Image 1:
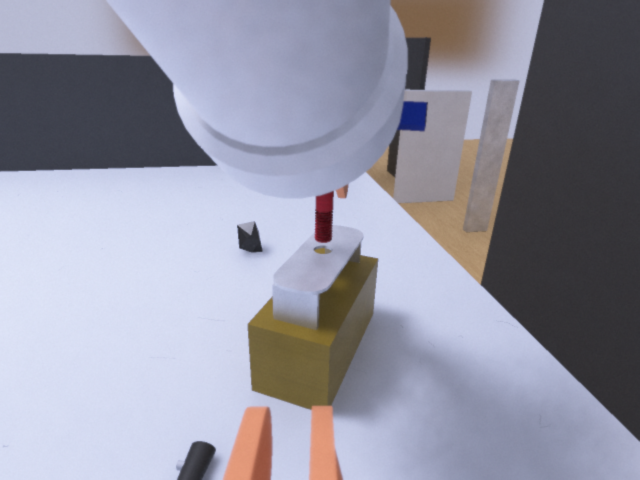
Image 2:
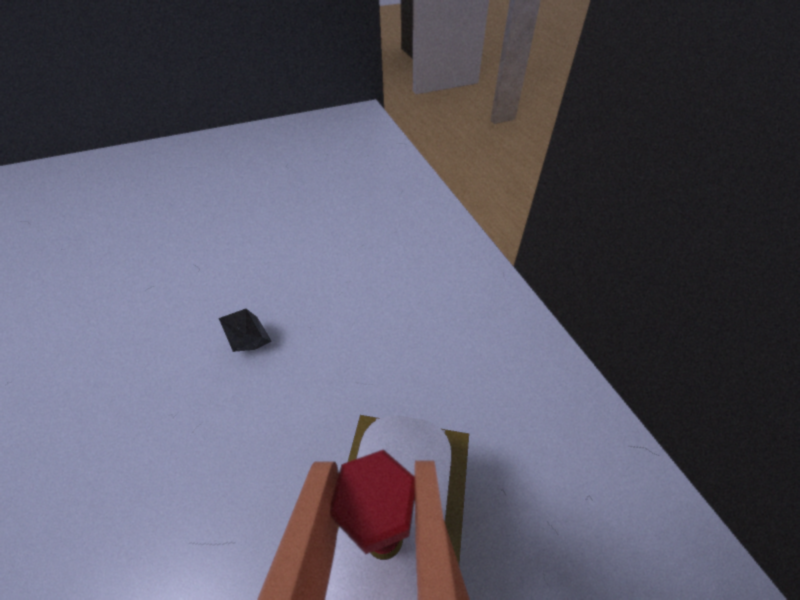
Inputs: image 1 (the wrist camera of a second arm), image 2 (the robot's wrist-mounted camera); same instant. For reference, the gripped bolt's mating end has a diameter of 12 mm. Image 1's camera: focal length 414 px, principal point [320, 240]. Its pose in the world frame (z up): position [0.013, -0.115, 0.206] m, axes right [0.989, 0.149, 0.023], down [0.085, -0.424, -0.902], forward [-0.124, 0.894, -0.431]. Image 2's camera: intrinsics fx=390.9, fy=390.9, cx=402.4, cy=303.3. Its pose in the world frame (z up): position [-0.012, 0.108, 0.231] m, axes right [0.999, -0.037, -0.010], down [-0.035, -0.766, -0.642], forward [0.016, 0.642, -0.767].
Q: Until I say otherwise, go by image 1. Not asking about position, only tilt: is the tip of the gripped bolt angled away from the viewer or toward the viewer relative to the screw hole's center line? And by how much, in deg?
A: 0°
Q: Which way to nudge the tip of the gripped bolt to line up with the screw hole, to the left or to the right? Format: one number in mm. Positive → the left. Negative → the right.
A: 0.0
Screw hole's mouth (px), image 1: [323, 249]
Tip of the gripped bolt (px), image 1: [323, 239]
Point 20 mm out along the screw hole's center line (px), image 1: [323, 222]
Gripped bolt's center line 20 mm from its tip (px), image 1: [324, 211]
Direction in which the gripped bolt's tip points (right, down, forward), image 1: [-0.02, 0.90, 0.43]
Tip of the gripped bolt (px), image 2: [383, 533]
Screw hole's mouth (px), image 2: [384, 537]
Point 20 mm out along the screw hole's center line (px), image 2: [381, 525]
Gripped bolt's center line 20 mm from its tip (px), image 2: [379, 519]
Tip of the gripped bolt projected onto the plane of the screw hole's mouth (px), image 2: [384, 537]
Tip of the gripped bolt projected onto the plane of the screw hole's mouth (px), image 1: [323, 249]
